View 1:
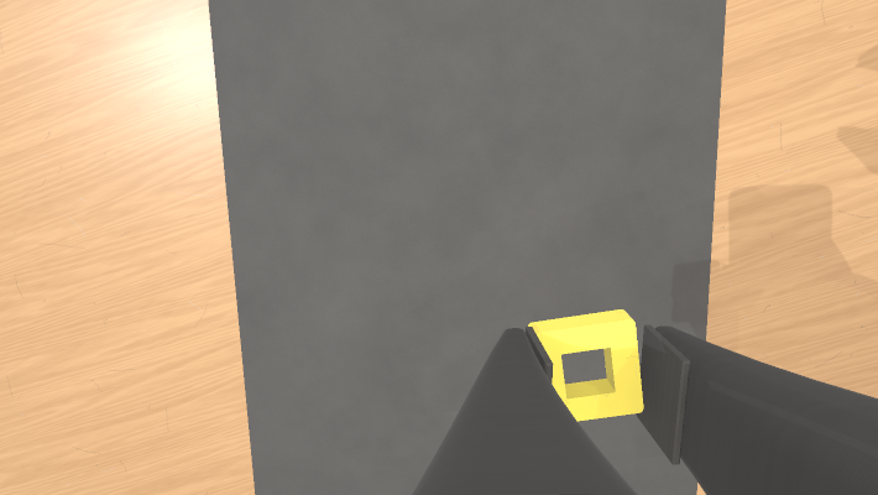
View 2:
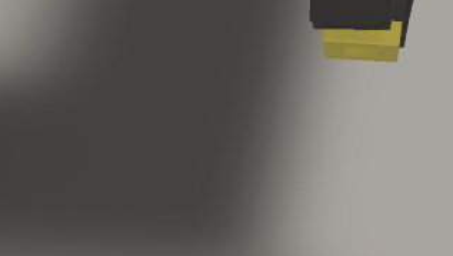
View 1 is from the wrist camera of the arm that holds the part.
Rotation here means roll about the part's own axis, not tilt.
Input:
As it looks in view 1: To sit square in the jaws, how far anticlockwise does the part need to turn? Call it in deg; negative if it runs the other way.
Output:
-9.2
